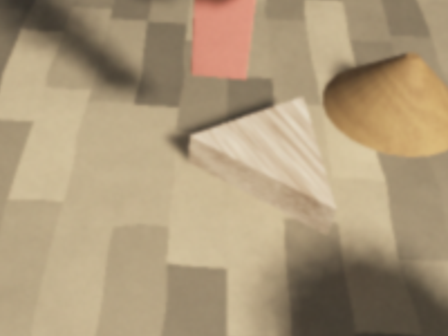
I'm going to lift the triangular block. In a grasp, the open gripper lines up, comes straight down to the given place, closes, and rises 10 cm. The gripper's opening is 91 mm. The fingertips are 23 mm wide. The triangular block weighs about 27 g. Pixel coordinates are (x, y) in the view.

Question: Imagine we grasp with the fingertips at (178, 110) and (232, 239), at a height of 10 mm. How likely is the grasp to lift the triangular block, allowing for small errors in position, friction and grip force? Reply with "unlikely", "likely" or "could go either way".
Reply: could go either way
